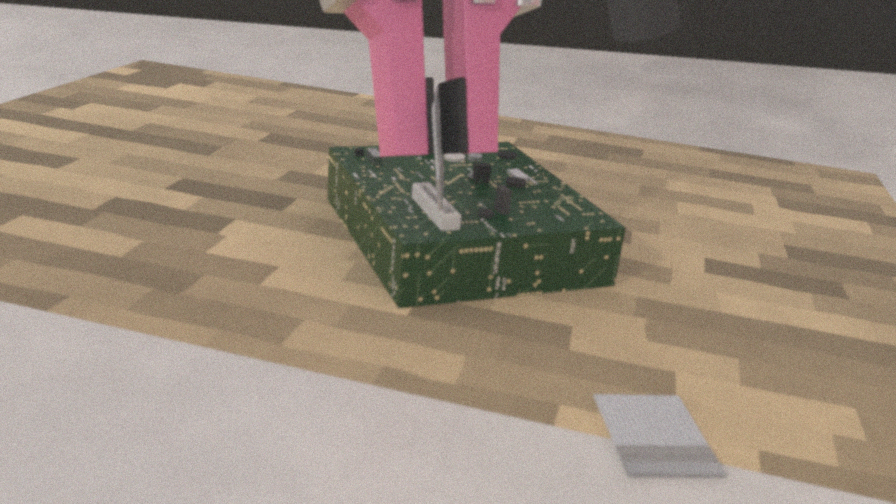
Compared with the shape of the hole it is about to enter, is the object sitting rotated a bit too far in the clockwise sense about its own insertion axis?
Yes
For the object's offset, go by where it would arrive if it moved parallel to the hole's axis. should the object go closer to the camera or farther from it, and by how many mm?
farther from the camera, 4 mm
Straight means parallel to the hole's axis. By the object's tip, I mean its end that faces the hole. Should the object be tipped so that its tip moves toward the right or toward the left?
Its tip should move toward the left.
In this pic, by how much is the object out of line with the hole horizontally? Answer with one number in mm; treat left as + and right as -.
-2 mm
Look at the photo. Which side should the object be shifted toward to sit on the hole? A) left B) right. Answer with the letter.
A
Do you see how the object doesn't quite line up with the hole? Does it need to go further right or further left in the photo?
It needs to go further left.
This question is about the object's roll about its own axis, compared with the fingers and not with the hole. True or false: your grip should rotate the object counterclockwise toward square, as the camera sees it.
True
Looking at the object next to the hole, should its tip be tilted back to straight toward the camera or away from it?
Its tip should be tilted back toward the camera.
